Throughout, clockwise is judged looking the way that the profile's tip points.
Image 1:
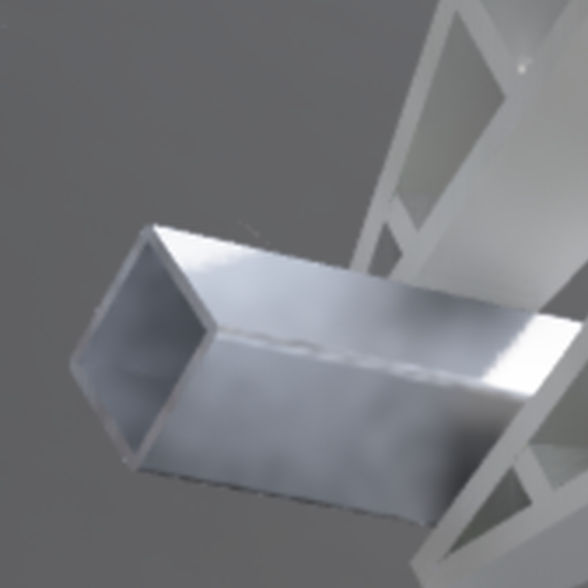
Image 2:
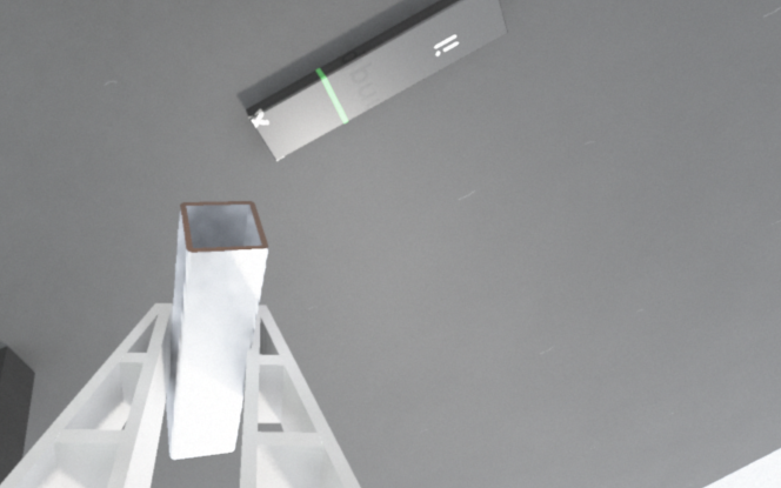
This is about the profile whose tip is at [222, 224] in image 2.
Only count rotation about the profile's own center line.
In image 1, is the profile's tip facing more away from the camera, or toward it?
toward

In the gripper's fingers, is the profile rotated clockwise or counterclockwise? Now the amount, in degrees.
clockwise, 13°
